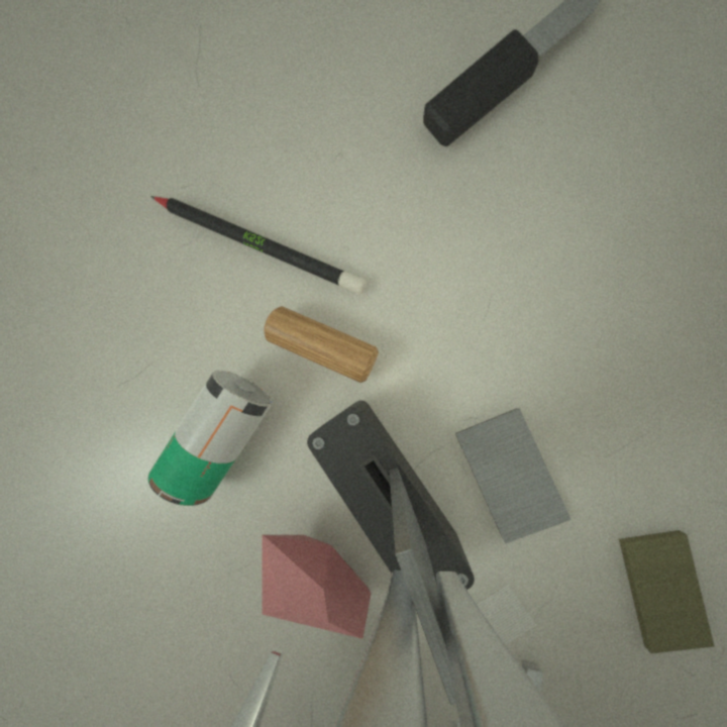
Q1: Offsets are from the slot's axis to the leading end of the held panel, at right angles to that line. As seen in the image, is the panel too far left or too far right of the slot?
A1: Too far right
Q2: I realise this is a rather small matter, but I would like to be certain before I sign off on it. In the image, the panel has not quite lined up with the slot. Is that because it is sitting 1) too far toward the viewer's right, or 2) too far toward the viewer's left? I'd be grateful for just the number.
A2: 1
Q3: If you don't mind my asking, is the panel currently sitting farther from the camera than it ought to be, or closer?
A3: farther
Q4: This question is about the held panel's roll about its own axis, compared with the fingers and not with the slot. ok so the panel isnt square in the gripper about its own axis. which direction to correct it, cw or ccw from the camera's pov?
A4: cw
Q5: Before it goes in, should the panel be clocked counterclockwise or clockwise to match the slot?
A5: counterclockwise
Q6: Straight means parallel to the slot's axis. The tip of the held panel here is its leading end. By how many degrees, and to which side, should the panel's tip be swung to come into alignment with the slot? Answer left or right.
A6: 2 degrees, right
